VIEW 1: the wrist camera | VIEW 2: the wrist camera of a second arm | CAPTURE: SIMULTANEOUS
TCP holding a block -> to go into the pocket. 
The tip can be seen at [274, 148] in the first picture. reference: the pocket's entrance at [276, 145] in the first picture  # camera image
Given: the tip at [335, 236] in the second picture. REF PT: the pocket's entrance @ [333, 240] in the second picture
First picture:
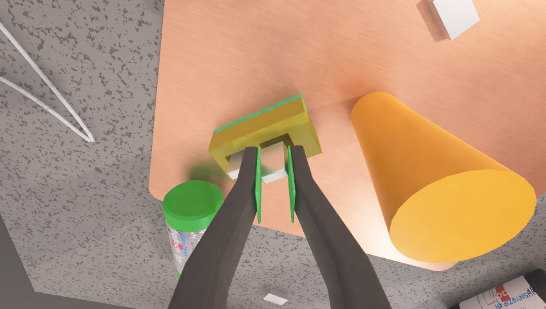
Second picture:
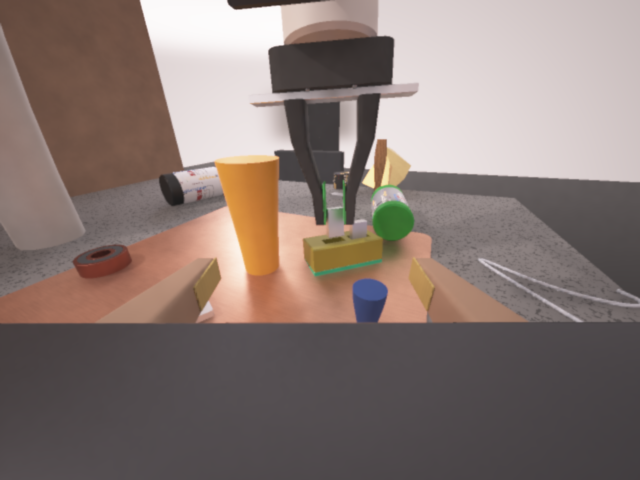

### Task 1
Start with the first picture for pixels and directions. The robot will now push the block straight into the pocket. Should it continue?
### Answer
Yes. It's lined up and straight, so guide it straight in.

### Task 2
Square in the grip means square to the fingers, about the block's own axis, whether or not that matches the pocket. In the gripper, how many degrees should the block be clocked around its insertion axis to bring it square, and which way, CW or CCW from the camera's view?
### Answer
23° CW

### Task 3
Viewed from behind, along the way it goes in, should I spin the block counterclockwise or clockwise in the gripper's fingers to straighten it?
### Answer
clockwise
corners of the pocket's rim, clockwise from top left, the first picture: [258, 143], [287, 132], [294, 146], [266, 156]
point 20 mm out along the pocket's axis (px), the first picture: [277, 164]
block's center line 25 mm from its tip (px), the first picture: [274, 174]
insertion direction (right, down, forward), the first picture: [-0.01, -0.62, 0.79]
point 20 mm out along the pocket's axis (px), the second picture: [332, 220]
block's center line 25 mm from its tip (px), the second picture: [334, 210]
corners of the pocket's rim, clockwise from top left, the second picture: [321, 240], [341, 236], [346, 240], [325, 244]
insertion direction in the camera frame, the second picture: [0.05, 0.94, 0.35]
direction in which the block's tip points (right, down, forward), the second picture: [0.04, 0.93, 0.35]
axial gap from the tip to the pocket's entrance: 4.5 mm
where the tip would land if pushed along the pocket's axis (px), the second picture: [335, 240]
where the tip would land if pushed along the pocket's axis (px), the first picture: [273, 144]
